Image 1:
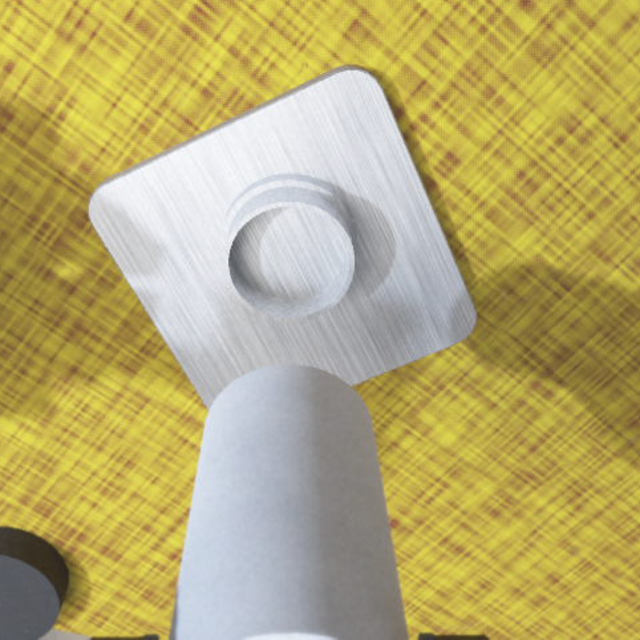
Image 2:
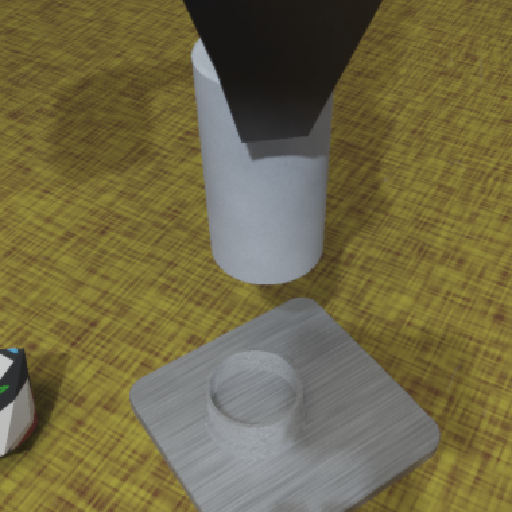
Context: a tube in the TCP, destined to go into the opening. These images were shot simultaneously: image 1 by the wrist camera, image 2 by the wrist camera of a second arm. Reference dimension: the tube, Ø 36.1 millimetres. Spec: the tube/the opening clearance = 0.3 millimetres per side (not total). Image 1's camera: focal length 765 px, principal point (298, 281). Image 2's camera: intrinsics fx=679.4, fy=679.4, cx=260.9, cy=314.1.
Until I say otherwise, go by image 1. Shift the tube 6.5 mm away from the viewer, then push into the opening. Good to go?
No. That move goes the wrong way. Shift the tube 6.5 mm toward the viewer. Then guide it straight in.
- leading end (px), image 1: (288, 437)
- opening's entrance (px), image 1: (289, 264)
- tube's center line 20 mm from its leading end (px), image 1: (288, 500)
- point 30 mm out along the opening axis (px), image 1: (289, 308)
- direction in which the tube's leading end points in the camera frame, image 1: [-0.01, -0.42, 0.91]
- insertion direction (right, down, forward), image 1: [-0.01, -0.42, 0.91]
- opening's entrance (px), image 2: (254, 385)
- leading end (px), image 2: (267, 244)
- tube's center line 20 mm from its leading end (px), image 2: (266, 195)
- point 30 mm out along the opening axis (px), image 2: (251, 339)
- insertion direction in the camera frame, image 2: [0.02, 0.65, 0.76]
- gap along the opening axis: 78.1 mm
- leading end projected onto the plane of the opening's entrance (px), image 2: (269, 383)
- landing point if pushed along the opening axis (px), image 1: (289, 283)

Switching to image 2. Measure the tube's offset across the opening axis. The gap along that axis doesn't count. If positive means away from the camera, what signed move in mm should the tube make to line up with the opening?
-0.7 mm

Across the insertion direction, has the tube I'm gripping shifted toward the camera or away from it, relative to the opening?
It has shifted away from the camera.

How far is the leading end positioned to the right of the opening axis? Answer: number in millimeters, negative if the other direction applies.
+6.4

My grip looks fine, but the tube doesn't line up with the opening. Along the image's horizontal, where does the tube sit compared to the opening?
To the right of it.
